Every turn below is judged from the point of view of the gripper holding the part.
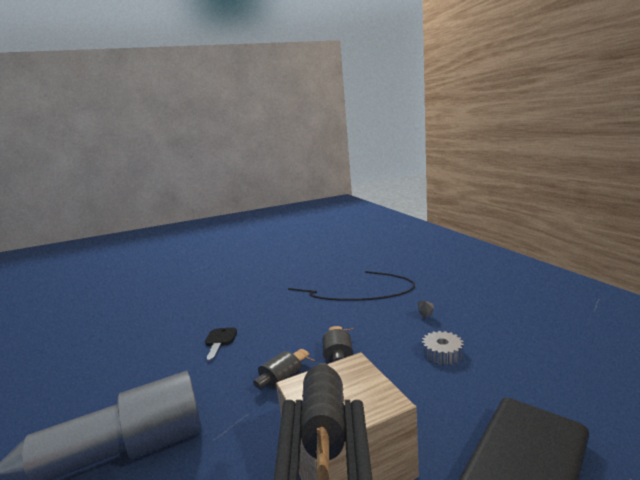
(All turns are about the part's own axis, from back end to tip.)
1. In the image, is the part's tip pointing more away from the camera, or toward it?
away
